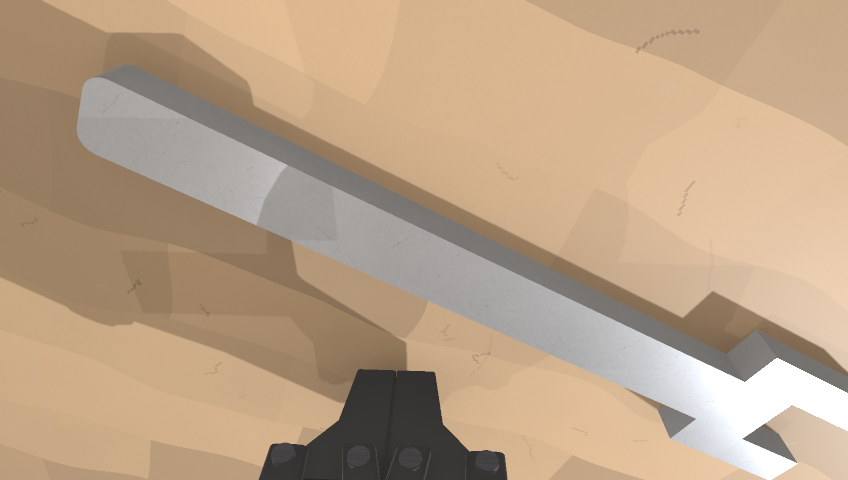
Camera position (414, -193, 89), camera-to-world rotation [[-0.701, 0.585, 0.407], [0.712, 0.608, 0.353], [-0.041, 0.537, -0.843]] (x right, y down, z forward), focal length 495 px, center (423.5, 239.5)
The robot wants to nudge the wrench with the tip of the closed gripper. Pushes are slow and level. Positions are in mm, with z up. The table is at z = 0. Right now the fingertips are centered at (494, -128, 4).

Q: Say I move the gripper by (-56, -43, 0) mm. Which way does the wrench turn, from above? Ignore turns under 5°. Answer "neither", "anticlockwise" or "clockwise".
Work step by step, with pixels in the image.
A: The push goes from (397, 402) to (434, 143).
In the image, it goes mostly up.
The center of mass is at (551, 312).
The push's line passes left of the center of mass.
Pushing up, left of the center of mass, turns it clockwise.
Answer: clockwise

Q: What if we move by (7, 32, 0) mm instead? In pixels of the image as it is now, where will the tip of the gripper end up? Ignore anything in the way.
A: (460, 468)
